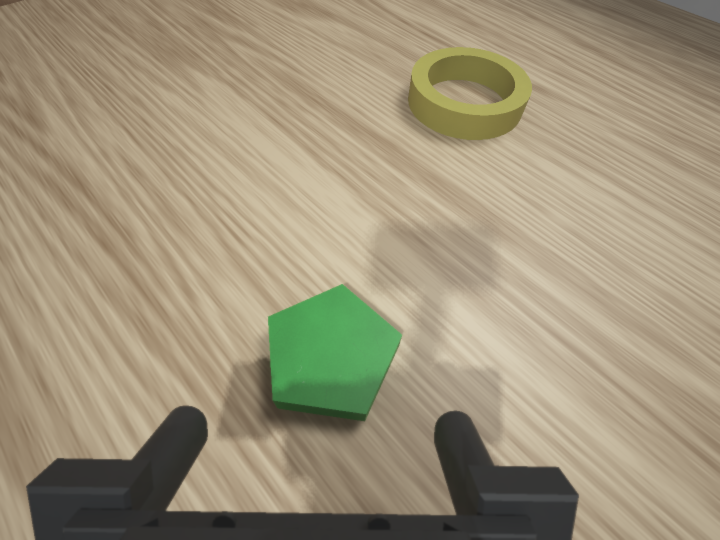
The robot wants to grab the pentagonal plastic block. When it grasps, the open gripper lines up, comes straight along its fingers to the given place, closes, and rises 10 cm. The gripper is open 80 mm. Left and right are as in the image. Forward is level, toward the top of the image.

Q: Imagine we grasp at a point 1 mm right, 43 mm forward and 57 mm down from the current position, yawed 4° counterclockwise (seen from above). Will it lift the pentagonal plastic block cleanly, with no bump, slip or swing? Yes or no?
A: Yes
